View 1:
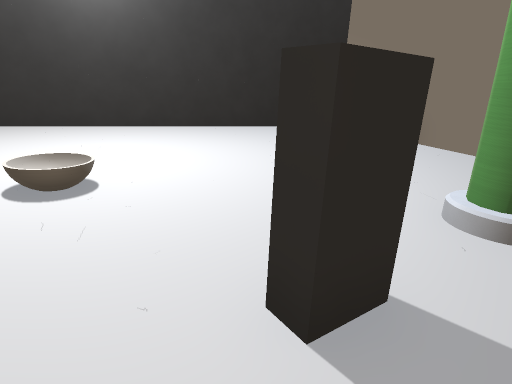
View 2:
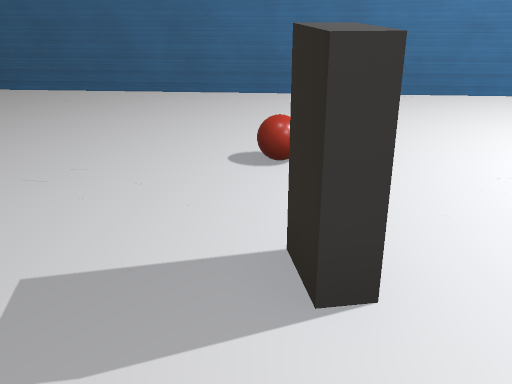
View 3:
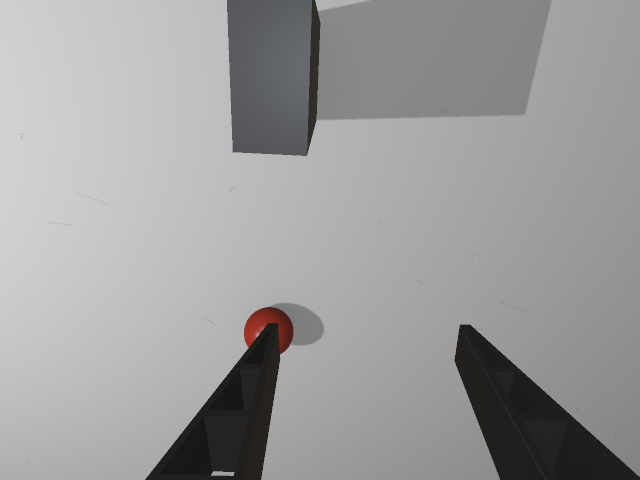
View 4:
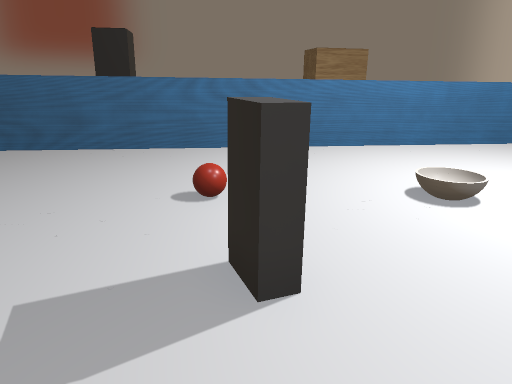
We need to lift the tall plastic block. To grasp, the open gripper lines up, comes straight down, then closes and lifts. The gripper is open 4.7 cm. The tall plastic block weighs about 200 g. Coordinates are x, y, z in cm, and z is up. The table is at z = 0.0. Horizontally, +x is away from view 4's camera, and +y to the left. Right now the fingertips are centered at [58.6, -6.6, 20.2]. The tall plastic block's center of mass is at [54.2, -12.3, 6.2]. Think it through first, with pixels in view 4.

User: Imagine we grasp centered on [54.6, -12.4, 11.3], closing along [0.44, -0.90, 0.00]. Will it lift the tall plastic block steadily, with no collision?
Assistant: Open fingertips: [233, 116] and [298, 114]
Their height above the table: 11.3 cm
Way in: clear.
The fingers overlap it by 1.0 cm from their tips.
Width at the pads: 3.1 cm
Once gripped, the pads press on it head-on.
Weight: about 200 g
Center of mass: [263, 193], 0.3 cm horizontally from the middle of where it's gripped
The pads can hold that.
Answer: Yes.
